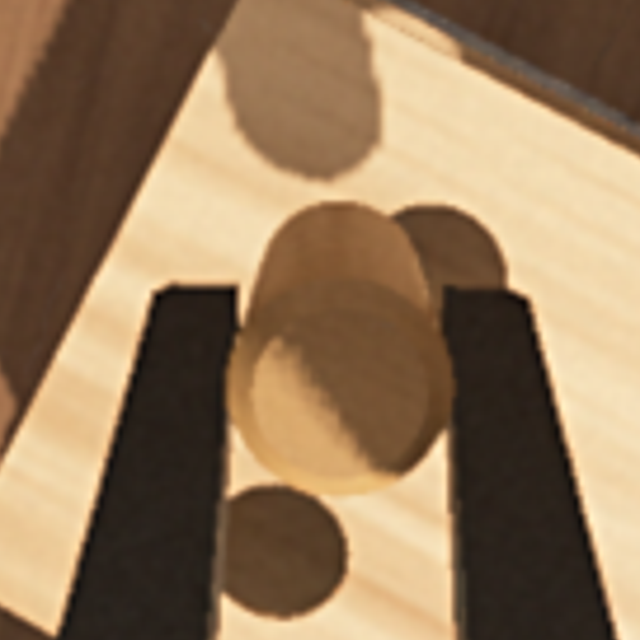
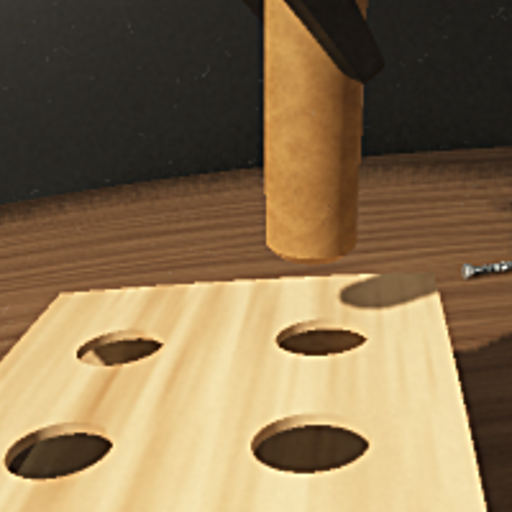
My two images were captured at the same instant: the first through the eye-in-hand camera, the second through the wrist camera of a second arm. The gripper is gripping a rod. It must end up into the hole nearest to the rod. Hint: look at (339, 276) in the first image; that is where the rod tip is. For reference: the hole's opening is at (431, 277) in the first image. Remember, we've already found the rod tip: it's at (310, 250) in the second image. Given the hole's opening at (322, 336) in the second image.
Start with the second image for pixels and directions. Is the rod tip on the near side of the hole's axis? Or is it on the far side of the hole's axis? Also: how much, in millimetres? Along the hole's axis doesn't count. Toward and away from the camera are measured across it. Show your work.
The second image: leading end at (310, 250), hole at (322, 336)
The first image: leading end at (339, 276), hole at (431, 277)
Let g be the gap along the axis, d the offset away from the second image's camera, and s the offset to the right in the second image
s ≈ -0.9 mm
In the second image it looks 16.3 mm out along the axis: 0.92 g + 0.39 d = 16.3
In the first image it looks -9.1 mm across the axis (right is positive): -1.0 d + 0.05 s = -9.1
Solving: g = 13.9 mm, d = 9.1 mm
So: far side, 9.1 mm
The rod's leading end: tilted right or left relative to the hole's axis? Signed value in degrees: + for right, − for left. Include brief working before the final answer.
Leading end at (310, 250)
30 mm back along its center line: (314, 95)
If it were straight, that would be at (298, 92)
The difference has a component of 15.9 px right
At about 5.7 px/mm, that's 15.9 / 5.7 = 2.8 mm
Its tail end leans asin(2.8 / 30) = 5° that way, so its leading end points left
So: -5
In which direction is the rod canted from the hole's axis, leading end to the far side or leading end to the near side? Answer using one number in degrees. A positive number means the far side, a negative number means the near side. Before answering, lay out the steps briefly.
If it were straight, the rod would be seen about 73° from end-on
It's seen about 67° from end-on
Its tail end leans 73 - 67 = 6° to the near side, so its leading end points to the far side
So: 6
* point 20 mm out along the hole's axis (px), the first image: (415, 317)
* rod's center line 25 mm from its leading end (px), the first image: (339, 321)
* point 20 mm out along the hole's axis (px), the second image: (314, 232)
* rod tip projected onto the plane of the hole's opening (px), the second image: (316, 318)
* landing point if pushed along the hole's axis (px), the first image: (355, 251)
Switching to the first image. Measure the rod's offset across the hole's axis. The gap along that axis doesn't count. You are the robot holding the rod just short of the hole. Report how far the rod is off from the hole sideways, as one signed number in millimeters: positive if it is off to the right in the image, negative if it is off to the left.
-8.7 mm
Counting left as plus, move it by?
-8.7 mm
